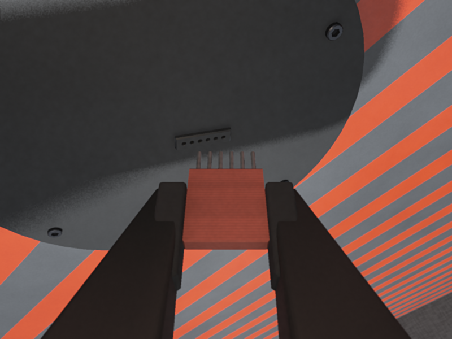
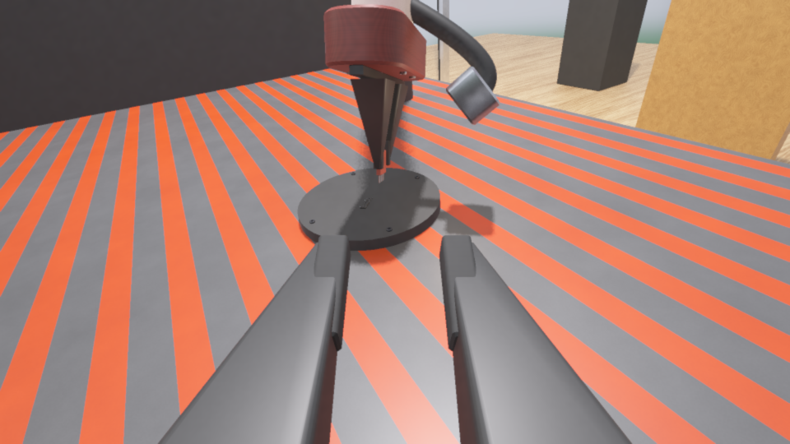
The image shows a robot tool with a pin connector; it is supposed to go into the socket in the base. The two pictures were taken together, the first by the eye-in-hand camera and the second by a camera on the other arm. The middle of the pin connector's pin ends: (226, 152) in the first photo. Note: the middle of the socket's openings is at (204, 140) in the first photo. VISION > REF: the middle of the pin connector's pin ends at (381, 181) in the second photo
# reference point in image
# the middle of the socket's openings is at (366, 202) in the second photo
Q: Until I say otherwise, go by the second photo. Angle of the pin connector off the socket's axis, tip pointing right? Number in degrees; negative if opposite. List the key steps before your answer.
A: Tip at (381, 181)
10 mm back along its center line: (381, 169)
If it were straight, that would be at (379, 170)
The difference has a component of 1.6 px right
At about 1.24 px/mm, that's 1.6 / 1.24 = 1.3 mm
Its back end leans asin(1.3 / 10) = 7° that way, so its tip points left
=> -7

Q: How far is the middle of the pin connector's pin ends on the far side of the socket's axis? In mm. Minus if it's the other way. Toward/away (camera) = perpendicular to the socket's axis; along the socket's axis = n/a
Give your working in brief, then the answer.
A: The second photo: tip at (381, 181), socket at (366, 202)
The first photo: tip at (226, 152), socket at (204, 140)
Let g be the gap along the axis, d the offset away from the second photo's camera, and s the offset to the right in the second photo
s ≈ 14.8 mm
In the second photo it looks 14.9 mm out along the axis: 0.87 g + 0.49 d - 0.01 s = 14.9
In the first photo it looks 3.9 mm across the axis (right is positive): -0.99 d - 0.13 s = 3.9
Solving: g = 20.6 mm, d = -5.9 mm
=> -5.9

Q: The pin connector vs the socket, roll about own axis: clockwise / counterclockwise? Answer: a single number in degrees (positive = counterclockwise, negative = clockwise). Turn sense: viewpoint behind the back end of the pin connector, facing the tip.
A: 4

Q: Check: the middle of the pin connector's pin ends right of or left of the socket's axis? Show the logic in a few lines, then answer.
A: Tip at (381, 181), socket at (366, 202)
Gap along the axis ≈ 20.7 mm
Pushed straight in, it lands at (383, 203)
Its miss has a component of 17.4 px right
Scale that way ≈ 1.17 px/mm
Offset = 17.4 / 1.17 = 14.9 mm
=> right

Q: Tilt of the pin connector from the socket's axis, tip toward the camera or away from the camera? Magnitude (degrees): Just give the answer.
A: toward, 16°

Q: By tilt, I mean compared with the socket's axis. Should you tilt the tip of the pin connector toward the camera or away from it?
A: away
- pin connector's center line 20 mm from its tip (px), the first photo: (226, 225)
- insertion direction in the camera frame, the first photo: [-0.30, -0.74, 0.60]
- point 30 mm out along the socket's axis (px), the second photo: (361, 170)
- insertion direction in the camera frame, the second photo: [0.09, 0.83, 0.55]
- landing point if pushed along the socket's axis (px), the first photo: (203, 99)

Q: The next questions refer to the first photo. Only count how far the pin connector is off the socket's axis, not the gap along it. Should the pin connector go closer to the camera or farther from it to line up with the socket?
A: Farther

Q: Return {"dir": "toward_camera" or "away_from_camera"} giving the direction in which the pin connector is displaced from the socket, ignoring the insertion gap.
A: {"dir": "toward_camera"}

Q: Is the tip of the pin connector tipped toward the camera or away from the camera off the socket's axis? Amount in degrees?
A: away, 6°
